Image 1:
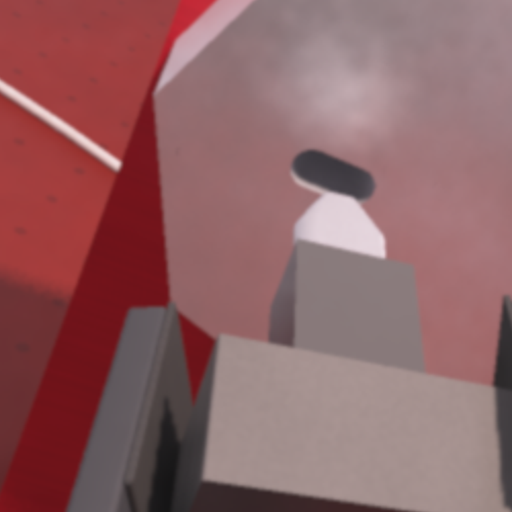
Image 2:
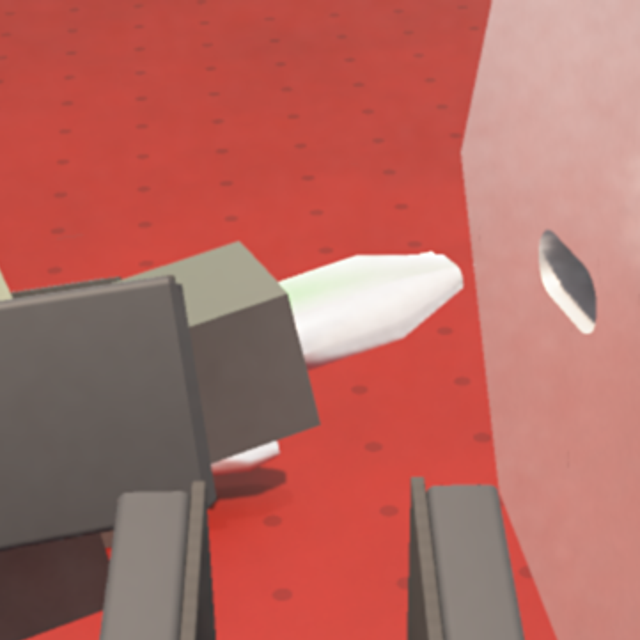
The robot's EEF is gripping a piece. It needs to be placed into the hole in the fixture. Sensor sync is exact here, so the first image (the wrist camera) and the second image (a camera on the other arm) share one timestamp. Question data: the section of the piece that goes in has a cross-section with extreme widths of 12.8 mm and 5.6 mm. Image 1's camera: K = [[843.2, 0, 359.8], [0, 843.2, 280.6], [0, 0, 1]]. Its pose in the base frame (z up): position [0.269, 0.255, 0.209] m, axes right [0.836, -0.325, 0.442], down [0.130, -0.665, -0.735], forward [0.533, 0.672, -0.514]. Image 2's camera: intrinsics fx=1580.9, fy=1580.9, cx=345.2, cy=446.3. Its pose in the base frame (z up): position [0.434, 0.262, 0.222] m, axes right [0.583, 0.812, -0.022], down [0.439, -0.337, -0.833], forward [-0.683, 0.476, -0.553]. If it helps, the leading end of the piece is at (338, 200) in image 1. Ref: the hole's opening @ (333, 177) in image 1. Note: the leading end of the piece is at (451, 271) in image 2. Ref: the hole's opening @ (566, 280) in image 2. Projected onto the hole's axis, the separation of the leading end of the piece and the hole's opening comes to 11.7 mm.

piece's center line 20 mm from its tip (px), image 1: (340, 300)
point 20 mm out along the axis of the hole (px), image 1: (334, 247)
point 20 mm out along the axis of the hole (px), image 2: (369, 312)
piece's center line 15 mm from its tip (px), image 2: (304, 322)
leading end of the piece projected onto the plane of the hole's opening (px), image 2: (566, 253)
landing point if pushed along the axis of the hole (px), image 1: (337, 162)

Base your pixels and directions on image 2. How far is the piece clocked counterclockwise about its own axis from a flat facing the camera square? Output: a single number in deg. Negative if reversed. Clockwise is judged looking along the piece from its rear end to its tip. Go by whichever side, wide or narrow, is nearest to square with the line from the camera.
-24.4

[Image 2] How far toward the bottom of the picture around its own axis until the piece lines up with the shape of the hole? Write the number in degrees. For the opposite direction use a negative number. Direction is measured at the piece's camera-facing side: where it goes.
7.4

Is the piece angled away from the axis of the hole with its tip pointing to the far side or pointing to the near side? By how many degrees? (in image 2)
0.5° to the near side

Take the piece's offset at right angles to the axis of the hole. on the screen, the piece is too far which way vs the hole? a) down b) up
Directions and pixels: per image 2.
b

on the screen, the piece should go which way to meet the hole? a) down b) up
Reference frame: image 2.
a

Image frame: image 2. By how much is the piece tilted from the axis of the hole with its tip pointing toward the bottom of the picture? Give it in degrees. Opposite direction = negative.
-9.5

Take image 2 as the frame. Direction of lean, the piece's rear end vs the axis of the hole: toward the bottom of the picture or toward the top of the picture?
down

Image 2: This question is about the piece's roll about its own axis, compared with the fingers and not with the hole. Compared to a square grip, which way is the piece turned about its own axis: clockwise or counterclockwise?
clockwise

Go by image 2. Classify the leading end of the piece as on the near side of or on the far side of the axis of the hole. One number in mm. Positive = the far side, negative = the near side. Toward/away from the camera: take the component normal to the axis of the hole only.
-0.9

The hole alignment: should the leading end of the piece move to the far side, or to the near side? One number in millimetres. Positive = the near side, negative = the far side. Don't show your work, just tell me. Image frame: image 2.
-0.9
